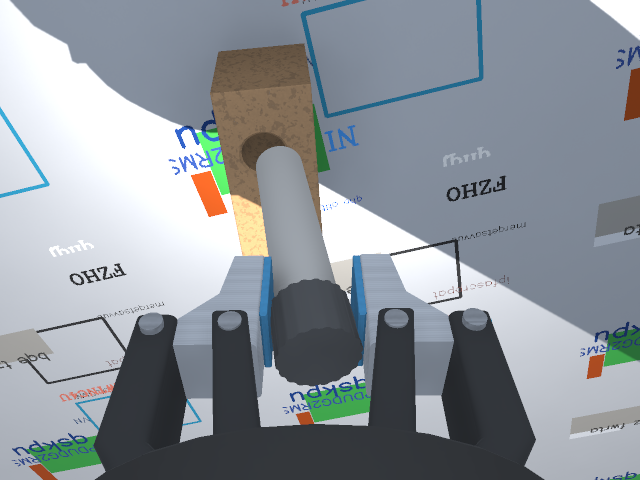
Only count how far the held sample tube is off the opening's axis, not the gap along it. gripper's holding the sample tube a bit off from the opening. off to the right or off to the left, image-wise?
to the right

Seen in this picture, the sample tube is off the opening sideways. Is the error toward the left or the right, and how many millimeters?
Toward the right, 5 mm

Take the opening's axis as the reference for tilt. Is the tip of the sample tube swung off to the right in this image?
No.

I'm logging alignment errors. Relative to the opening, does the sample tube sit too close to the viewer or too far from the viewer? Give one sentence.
It sits too close to the viewer.

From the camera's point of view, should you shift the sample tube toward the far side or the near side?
The far side

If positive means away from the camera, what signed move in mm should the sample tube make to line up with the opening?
+3 mm
